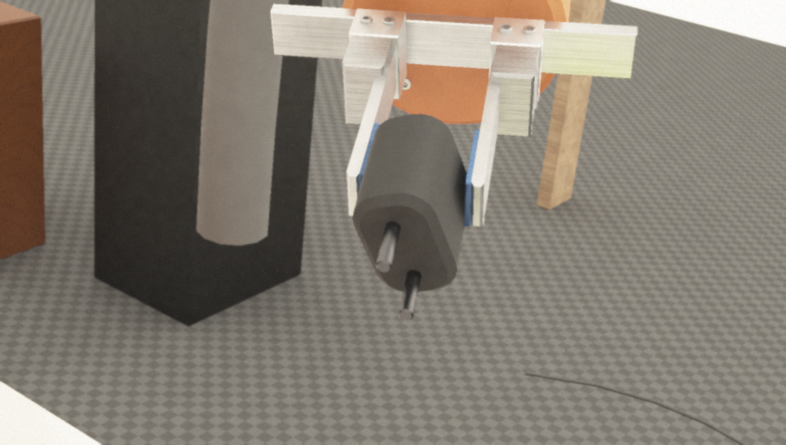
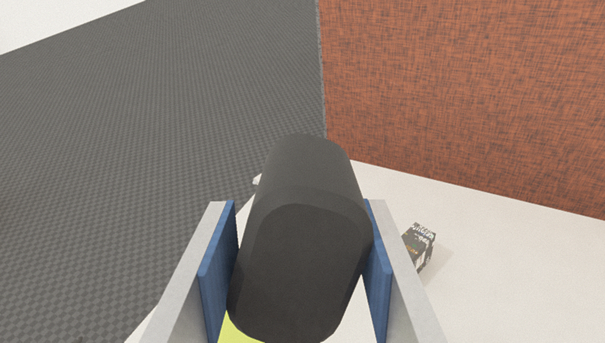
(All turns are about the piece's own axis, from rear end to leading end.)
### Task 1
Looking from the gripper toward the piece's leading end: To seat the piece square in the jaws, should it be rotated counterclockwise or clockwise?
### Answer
Counterclockwise

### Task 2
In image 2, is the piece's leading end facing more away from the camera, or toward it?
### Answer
Away

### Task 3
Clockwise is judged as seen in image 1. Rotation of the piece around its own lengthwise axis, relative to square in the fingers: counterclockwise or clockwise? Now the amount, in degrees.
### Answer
Counterclockwise, 17°

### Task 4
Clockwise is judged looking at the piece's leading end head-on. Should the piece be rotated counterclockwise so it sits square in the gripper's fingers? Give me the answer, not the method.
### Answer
No

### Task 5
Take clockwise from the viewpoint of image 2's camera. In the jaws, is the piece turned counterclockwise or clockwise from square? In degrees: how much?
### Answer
Clockwise, 17°
